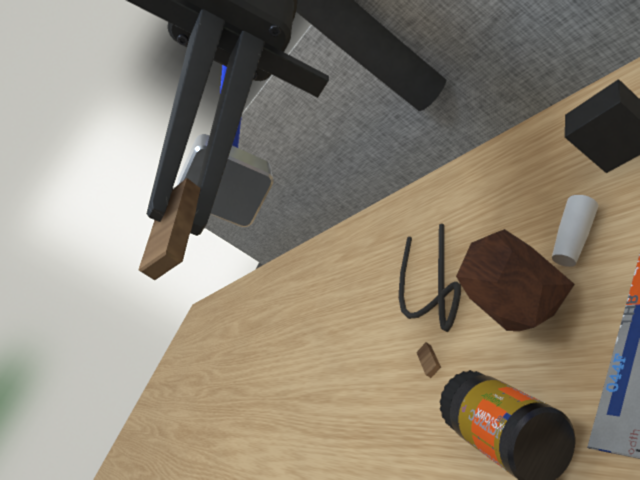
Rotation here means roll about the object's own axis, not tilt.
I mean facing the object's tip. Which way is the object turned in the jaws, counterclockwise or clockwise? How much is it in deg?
20° clockwise

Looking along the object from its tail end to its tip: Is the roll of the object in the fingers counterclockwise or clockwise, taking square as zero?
Counterclockwise
